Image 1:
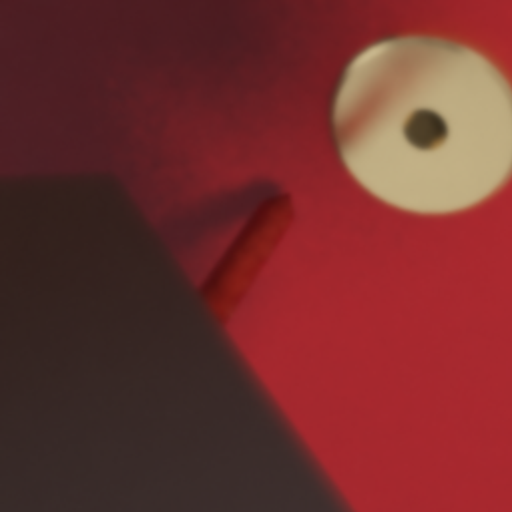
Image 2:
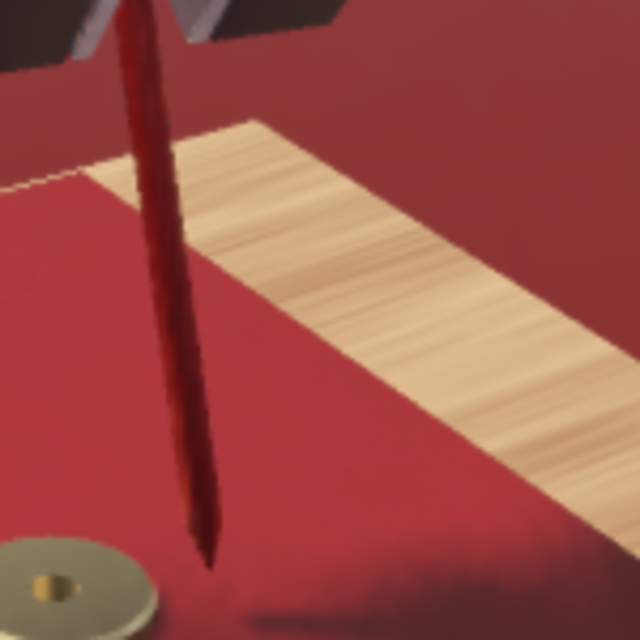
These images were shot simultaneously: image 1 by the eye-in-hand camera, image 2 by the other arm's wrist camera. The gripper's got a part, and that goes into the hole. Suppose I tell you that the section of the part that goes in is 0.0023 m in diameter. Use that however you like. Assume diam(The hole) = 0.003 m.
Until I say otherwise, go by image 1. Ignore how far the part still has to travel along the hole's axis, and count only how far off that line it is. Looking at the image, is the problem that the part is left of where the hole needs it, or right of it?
It's left of it.
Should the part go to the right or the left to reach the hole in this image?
The right
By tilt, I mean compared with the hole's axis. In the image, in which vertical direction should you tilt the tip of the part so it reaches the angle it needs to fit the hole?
Up
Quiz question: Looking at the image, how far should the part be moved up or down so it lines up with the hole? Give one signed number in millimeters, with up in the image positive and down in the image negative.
+3.7 mm
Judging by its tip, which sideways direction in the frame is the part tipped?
Left
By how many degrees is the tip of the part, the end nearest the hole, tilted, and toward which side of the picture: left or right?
7° to the left
